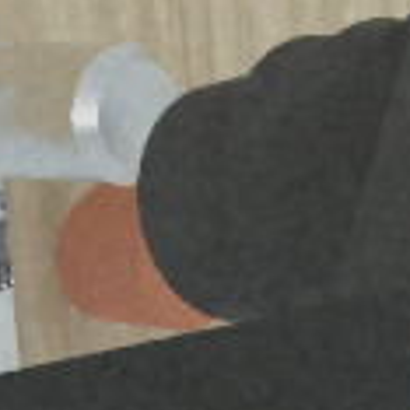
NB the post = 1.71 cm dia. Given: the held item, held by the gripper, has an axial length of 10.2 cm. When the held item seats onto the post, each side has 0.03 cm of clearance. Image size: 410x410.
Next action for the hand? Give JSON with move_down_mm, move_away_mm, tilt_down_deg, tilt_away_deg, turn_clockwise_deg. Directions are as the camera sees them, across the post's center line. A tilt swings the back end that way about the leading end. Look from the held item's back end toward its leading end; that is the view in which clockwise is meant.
{"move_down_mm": -9.4, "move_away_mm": 1.3, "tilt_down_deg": 10, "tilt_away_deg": 4, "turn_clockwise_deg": 0}
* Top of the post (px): [141, 115]
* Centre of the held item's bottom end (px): [231, 201]
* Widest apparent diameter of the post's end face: 109 px
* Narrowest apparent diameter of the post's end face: 83 px
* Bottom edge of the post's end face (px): [136, 169]
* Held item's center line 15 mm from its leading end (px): [328, 184]
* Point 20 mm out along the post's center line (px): [267, 120]
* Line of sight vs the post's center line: 43 deg
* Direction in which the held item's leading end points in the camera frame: [-0.82, 0.16, 0.55]
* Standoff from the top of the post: 16.8 mm
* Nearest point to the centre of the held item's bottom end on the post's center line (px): [245, 119]
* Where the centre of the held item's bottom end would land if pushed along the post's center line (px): [126, 193]
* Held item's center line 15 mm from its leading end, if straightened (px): [335, 210]
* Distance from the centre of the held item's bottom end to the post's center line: 9.5 mm
